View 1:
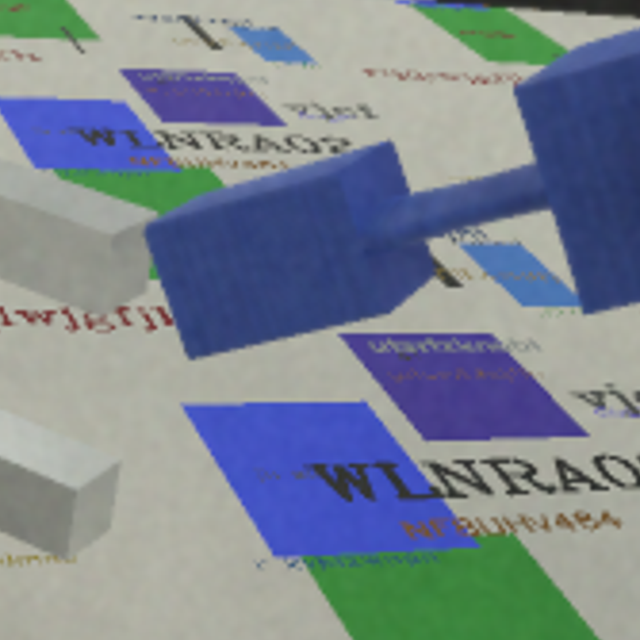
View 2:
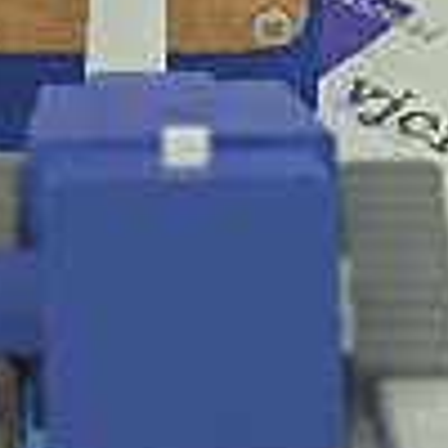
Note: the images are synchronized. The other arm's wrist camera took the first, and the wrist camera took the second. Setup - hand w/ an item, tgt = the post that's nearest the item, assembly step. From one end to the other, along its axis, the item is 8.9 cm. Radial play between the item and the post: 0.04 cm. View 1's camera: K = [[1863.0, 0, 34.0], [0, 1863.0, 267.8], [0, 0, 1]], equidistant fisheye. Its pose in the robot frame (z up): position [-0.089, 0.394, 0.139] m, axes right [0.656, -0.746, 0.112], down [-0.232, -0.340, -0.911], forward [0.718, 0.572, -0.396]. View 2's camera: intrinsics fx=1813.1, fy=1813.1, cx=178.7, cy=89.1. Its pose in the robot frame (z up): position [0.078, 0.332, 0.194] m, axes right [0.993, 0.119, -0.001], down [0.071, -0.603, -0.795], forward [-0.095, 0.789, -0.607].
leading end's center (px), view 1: [196, 275]
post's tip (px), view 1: [130, 264]
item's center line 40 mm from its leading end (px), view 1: [559, 180]
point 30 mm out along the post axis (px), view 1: [397, 361]
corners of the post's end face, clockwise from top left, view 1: [112, 235], [158, 212], [146, 292], [101, 317]
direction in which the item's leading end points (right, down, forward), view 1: [-0.78, 0.22, 0.58]
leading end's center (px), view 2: [150, 135]
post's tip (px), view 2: [126, 102]
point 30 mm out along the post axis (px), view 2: [122, 283]
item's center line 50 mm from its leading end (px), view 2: [168, 214]
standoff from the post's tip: 6.2 mm
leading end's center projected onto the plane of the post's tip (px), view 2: [150, 101]
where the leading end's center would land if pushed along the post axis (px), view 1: [144, 256]

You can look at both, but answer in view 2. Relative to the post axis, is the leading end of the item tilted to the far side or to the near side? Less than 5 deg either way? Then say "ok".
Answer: far side

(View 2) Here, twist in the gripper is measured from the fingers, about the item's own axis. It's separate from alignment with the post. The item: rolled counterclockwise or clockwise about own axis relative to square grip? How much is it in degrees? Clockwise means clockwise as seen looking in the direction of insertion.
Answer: counterclockwise, 1 deg

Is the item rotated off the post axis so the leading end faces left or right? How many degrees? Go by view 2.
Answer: left, 1 deg

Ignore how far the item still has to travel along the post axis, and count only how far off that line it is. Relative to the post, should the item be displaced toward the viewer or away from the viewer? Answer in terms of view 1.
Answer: Toward the viewer
